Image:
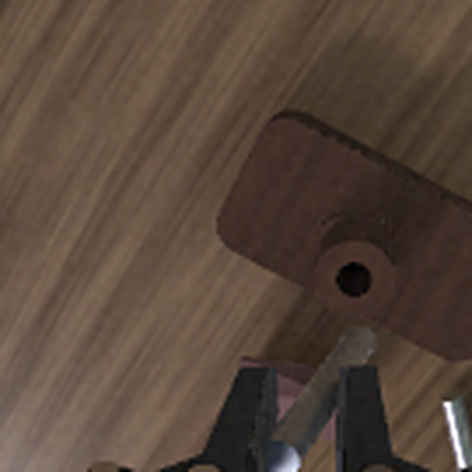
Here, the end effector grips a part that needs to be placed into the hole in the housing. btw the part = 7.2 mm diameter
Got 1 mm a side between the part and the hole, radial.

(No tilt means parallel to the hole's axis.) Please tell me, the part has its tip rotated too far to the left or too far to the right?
Too far to the right.
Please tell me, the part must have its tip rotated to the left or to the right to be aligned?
To the left.
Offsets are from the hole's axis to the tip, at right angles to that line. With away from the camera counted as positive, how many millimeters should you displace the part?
-4.0 mm
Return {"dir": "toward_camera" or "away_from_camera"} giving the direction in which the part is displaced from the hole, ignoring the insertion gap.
{"dir": "away_from_camera"}
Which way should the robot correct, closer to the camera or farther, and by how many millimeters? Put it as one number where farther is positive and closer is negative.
-4.0 mm
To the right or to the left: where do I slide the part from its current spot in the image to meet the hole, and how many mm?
To the left, 1.6 mm
